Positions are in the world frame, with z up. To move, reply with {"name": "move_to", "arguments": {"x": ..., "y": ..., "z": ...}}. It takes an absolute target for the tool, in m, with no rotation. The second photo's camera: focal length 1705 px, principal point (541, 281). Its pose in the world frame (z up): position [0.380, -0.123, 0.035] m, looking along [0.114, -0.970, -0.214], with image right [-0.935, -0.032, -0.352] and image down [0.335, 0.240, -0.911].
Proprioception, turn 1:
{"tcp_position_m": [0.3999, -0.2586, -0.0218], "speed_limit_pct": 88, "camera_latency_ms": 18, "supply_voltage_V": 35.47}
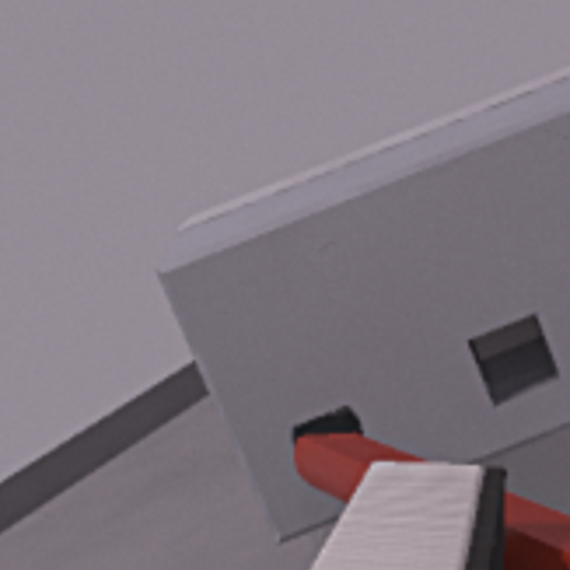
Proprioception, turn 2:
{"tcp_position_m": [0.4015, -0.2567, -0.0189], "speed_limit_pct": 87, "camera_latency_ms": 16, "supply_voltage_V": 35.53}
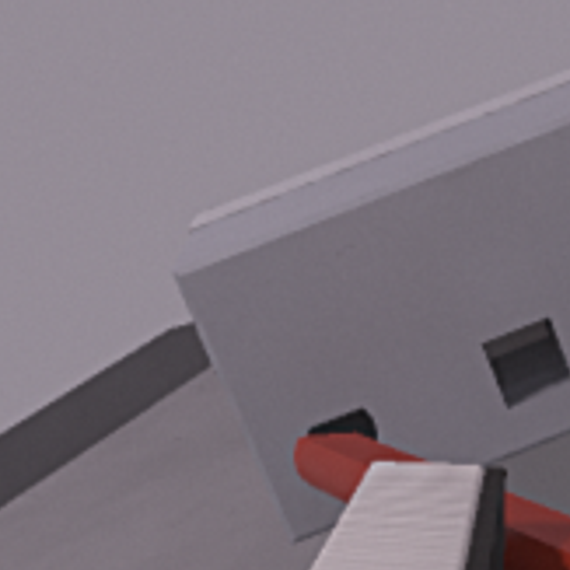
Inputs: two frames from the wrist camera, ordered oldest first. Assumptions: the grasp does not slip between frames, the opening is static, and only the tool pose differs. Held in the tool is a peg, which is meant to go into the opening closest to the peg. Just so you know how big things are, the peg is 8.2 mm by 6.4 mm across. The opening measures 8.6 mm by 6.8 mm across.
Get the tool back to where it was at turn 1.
{"name": "move_to", "arguments": {"x": 0.3999, "y": -0.2586, "z": -0.0218}}
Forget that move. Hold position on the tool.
{"name": "move_to", "arguments": {"x": 0.4015, "y": -0.2567, "z": -0.0189}}
